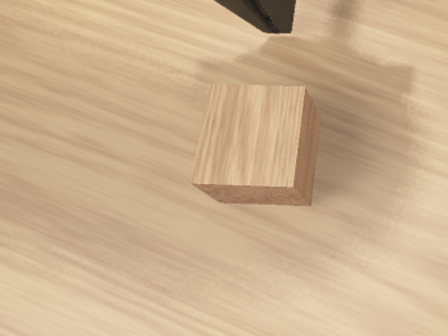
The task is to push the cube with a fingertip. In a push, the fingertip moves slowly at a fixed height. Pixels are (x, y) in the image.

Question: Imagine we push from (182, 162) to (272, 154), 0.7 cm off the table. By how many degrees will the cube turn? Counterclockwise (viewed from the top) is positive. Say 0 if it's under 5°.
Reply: 0
